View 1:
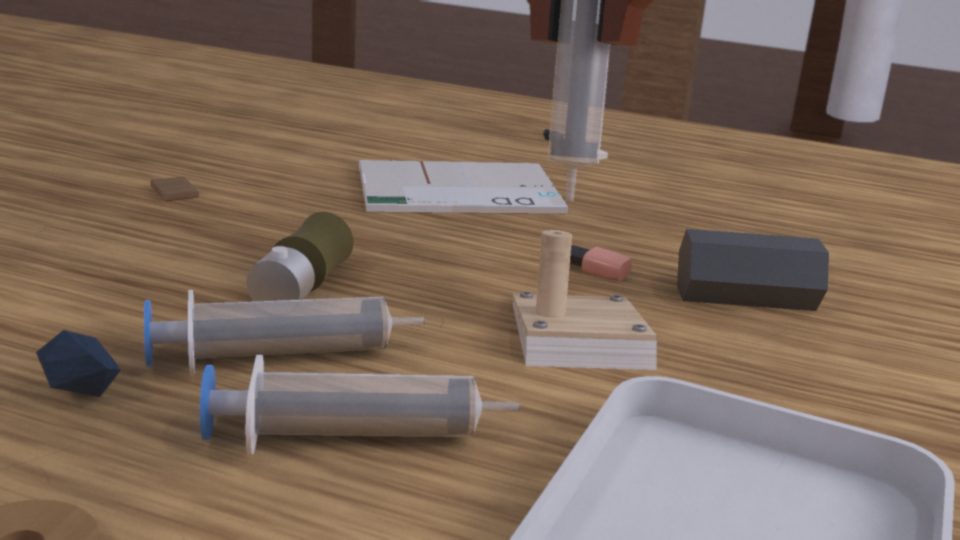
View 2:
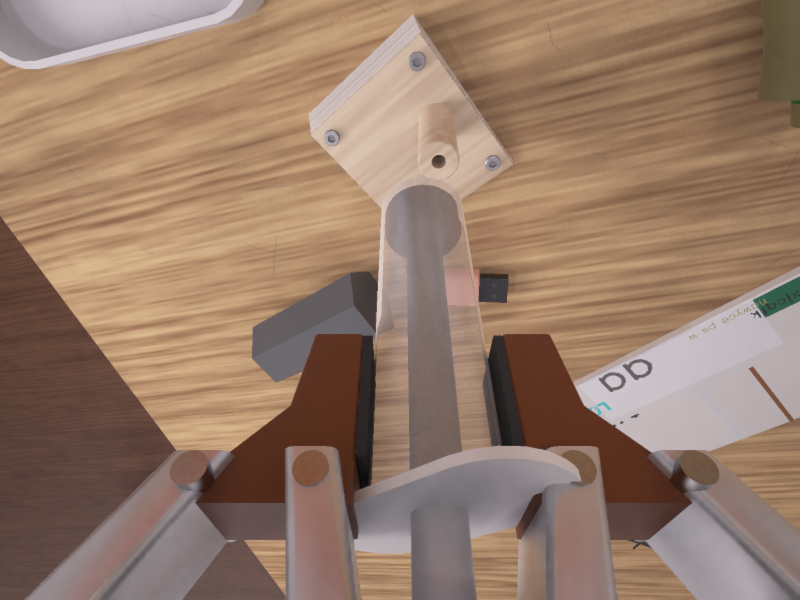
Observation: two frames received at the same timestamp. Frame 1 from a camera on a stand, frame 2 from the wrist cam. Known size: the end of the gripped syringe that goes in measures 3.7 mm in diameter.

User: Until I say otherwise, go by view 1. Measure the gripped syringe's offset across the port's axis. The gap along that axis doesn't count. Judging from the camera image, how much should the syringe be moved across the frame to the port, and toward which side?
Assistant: 4.0 mm toward the left
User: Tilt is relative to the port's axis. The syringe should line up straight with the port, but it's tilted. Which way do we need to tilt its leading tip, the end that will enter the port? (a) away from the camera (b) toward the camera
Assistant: a
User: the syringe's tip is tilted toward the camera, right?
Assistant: yes
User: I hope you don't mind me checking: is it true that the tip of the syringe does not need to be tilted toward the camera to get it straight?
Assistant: Yes
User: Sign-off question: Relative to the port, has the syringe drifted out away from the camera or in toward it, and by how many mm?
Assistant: In toward the camera, 3.9 mm
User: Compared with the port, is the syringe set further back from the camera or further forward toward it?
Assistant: Further forward
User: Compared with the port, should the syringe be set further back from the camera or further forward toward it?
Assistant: Further back
